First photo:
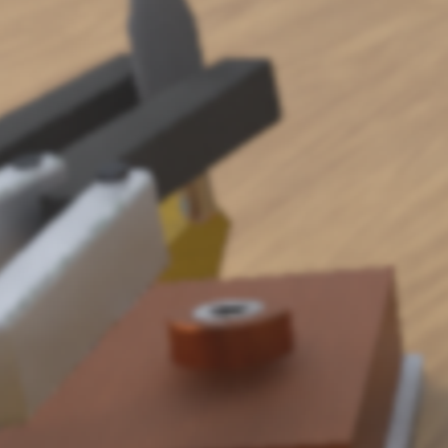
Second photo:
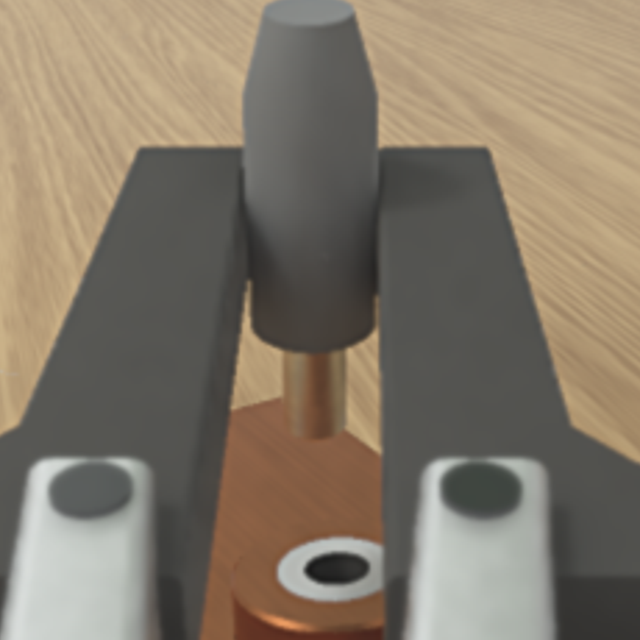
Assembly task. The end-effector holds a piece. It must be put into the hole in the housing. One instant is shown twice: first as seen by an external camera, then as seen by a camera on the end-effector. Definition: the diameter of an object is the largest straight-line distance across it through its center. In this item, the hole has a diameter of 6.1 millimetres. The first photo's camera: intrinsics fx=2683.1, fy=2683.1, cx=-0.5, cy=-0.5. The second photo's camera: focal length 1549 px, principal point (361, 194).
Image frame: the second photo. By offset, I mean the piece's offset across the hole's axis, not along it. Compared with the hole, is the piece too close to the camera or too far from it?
Too close
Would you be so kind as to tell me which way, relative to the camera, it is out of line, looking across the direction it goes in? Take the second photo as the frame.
Toward the camera
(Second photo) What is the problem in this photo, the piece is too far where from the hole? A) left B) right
A
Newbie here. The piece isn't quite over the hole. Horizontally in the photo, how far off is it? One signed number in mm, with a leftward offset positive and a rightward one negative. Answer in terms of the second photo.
+1.3 mm
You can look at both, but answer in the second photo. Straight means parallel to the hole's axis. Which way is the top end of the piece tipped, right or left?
It's tipped right.
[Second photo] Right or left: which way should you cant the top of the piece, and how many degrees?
Left, 2 degrees
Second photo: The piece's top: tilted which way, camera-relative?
Toward the camera.
